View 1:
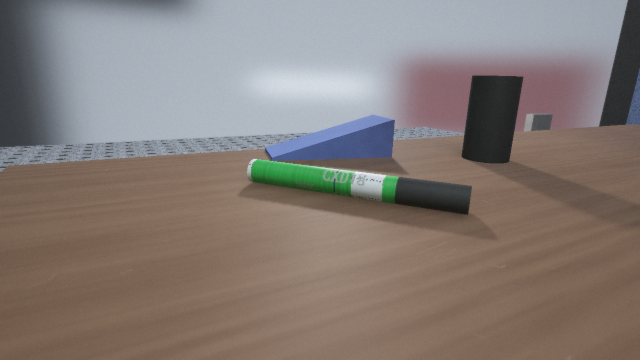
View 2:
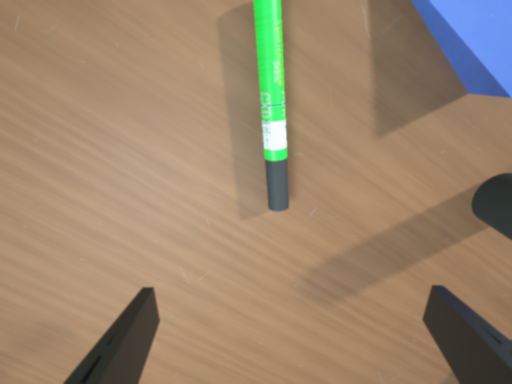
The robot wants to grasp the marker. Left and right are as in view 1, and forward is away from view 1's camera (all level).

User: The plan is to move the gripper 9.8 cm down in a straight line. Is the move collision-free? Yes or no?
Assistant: Yes
